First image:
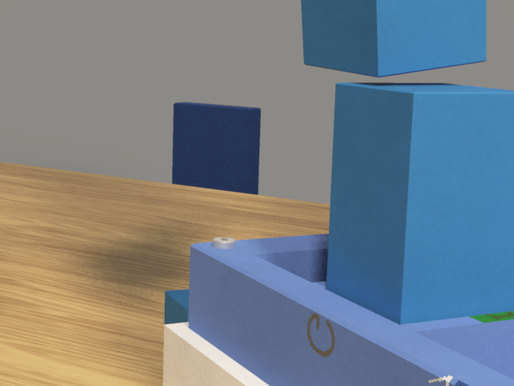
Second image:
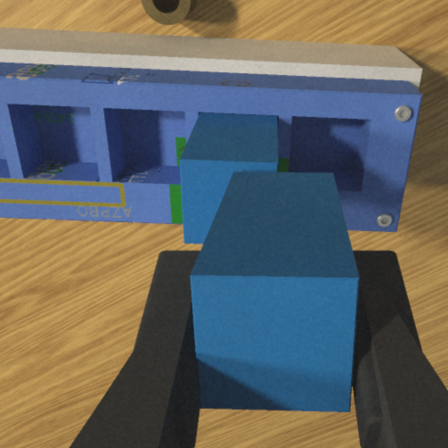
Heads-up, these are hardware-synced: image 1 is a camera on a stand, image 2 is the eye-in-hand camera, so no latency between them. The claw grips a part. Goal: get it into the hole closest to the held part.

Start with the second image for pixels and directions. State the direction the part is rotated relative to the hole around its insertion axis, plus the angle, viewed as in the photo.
counterclockwise, 3°
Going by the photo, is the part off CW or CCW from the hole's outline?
It's off 3° CCW.
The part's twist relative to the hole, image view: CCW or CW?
CCW
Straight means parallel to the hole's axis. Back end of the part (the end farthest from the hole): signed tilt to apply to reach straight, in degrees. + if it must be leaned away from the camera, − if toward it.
8°
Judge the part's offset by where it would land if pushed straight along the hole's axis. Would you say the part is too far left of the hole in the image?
Yes
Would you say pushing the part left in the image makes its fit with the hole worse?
Yes
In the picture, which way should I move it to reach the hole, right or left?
right
